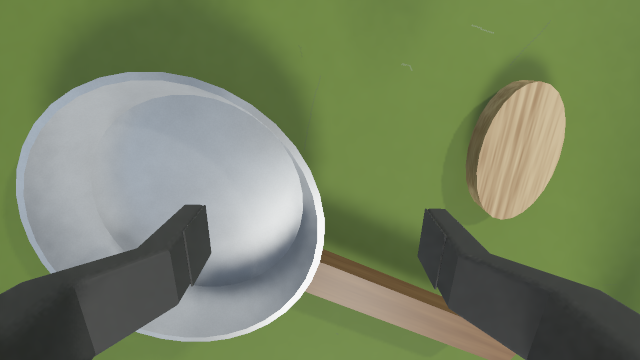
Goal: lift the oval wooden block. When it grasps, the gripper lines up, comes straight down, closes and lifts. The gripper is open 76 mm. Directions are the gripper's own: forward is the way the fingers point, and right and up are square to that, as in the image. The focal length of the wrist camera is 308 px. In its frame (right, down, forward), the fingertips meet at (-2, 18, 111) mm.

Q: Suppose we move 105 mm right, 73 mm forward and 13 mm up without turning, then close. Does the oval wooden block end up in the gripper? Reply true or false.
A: true

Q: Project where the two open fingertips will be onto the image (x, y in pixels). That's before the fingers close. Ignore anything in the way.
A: (434, 148) and (567, 150)

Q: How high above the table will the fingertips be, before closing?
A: 7 mm
